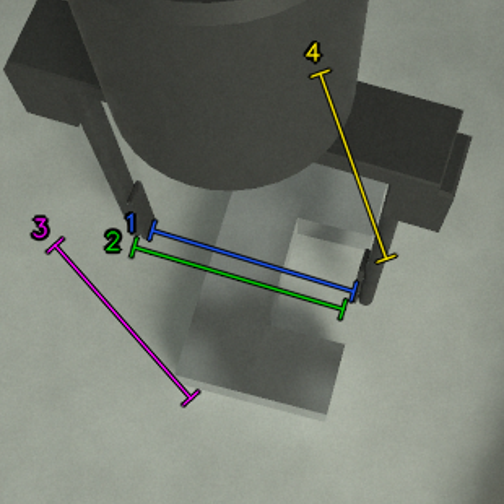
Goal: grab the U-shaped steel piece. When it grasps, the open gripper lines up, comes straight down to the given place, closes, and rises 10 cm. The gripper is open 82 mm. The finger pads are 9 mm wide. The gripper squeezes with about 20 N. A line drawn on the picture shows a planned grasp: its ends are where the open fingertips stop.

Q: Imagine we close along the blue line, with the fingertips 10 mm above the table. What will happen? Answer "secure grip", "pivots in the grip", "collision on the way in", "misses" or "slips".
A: secure grip
